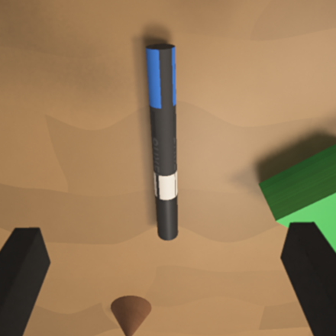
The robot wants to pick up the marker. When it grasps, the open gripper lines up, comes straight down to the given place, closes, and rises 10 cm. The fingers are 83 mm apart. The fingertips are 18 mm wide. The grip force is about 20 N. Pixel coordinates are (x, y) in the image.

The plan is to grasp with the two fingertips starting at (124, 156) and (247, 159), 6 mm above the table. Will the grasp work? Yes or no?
Yes
